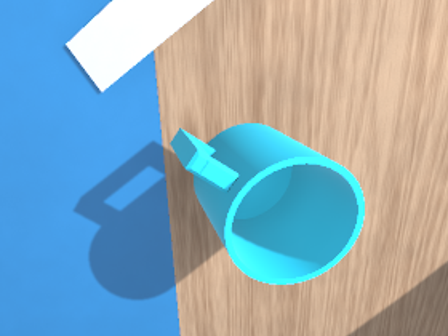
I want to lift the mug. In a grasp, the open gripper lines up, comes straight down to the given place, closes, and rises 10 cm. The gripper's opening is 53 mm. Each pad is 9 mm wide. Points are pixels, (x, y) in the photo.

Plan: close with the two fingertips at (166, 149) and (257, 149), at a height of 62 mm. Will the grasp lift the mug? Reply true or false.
false
